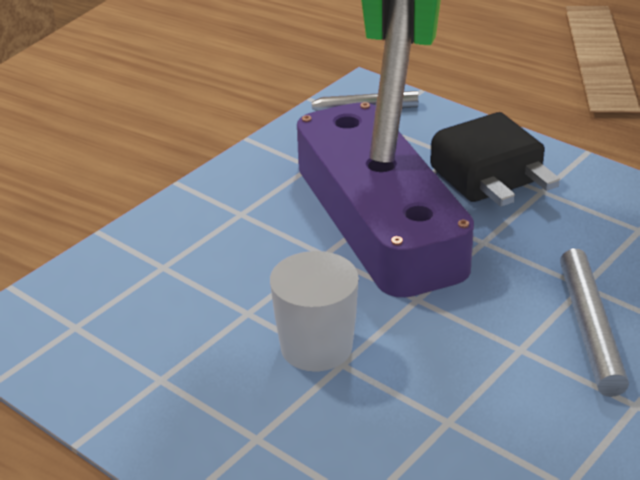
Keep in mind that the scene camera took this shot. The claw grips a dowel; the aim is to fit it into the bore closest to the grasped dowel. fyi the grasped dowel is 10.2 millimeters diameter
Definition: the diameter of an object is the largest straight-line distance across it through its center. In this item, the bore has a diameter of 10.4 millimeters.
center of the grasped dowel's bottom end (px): [381, 158]
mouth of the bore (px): [381, 163]
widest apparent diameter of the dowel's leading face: 26 px
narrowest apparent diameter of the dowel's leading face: 6 px
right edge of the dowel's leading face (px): [394, 160]
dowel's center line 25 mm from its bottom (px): [390, 96]
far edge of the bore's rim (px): [381, 156]
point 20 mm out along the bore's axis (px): [381, 119]
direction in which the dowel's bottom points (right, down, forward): [-0.12, 0.94, 0.31]
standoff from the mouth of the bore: 1.9 mm
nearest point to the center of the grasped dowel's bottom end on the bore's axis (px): [381, 159]
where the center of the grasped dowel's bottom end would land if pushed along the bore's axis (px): [381, 162]
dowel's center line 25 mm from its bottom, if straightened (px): [382, 103]

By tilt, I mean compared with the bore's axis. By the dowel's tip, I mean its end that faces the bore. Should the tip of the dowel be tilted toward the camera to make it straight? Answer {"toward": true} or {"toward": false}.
{"toward": false}

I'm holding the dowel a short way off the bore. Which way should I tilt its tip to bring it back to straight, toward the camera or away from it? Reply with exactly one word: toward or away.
away

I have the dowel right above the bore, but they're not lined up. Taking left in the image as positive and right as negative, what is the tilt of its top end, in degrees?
-7°

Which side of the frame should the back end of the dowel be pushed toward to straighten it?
Left

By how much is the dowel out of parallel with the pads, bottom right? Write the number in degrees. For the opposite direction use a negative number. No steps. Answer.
-3

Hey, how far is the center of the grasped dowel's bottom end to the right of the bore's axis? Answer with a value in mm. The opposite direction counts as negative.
0.2
